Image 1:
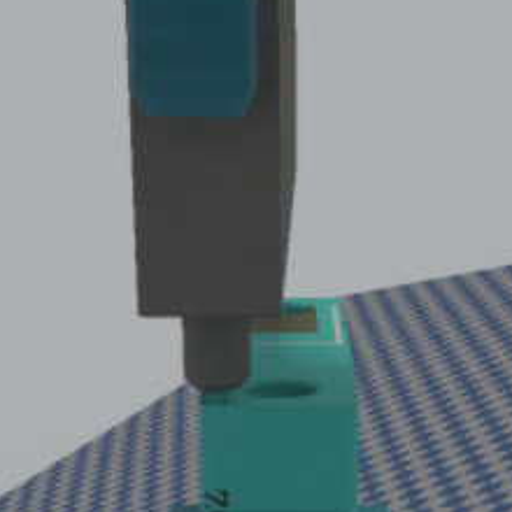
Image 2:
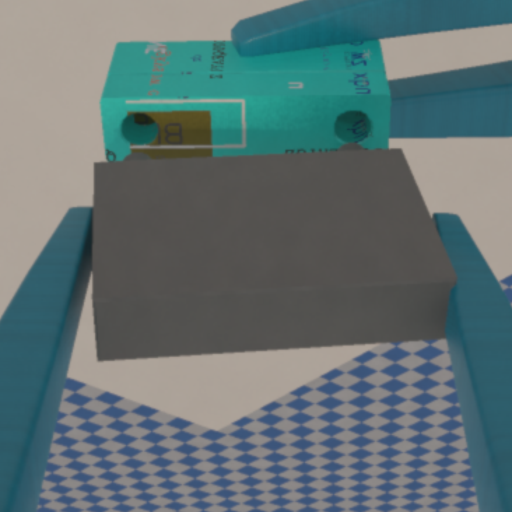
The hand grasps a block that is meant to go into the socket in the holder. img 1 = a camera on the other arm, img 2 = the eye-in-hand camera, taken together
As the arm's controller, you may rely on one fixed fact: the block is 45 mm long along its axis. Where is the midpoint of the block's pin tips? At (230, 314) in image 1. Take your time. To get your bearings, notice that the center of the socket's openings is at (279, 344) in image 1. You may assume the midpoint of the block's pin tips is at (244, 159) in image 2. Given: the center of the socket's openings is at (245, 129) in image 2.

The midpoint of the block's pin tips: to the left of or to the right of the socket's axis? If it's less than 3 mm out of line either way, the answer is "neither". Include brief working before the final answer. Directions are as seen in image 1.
Leading end at (230, 314), socket at (279, 344)
Gap along the axis ≈ 2.7 mm
Pushed straight in, it lands at (230, 344)
Its miss has a component of 48.9 px to the left
Scale that way ≈ 10.86 px/mm
Offset = 48.9 / 10.86 = 4.5 mm
=> left

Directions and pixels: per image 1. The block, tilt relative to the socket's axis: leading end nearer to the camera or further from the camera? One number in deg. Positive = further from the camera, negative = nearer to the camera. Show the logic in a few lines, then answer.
Leading end at (230, 314)
10 mm back along its center line: (227, 208)
If it were straight, that would be at (229, 205)
The difference has a component of 1.7 px nearer to the camera
At about 1.4 px/mm, that's 1.7 / 1.4 = 1.2 mm
Its back end leans asin(1.2 / 10) = 7° that way, so its leading end points further from the camera
=> 7

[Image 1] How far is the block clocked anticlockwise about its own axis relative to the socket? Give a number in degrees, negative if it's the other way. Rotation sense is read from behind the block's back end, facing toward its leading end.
-2

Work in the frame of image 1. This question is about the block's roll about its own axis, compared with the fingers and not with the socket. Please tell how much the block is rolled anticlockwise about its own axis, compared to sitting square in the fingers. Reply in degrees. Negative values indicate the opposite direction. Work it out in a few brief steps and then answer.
Across its leading end, its midline runs from (200, 314) to (259, 314)
Square in the fingers, that would run from (200, 314) to (259, 314)
So it's rolled about 0°
=> 0

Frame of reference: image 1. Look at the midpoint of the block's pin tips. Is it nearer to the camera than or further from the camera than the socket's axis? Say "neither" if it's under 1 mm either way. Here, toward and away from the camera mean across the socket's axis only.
neither
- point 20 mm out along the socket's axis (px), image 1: (279, 124)
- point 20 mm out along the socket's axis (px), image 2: (243, 189)
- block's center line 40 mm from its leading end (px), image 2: (272, 299)
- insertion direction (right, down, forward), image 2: [0.01, -0.54, 0.84]
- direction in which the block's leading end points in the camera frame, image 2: [-0.12, -0.55, 0.83]
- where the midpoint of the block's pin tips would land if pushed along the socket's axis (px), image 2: (245, 151)

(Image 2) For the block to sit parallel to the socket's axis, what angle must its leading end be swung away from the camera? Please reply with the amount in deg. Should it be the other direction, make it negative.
0
